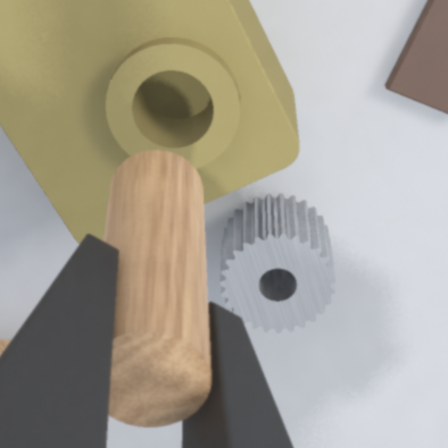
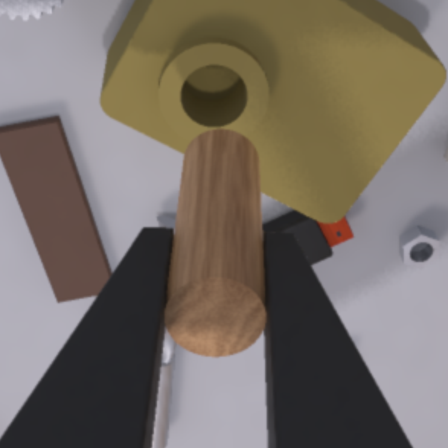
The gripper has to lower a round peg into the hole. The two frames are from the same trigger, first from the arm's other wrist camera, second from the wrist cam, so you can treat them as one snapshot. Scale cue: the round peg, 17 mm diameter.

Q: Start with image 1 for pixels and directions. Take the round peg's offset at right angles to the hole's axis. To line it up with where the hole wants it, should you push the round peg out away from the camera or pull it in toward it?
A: Pull in

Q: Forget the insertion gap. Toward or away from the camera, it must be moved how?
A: Toward the camera

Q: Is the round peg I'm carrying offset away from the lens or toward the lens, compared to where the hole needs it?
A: It's offset away from the lens.

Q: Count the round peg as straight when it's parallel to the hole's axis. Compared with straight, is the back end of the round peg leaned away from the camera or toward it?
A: Away from the camera

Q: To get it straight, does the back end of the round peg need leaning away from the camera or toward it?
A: Toward the camera

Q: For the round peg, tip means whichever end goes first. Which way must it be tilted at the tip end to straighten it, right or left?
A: right

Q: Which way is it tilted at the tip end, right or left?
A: left

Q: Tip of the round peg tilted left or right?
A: Left
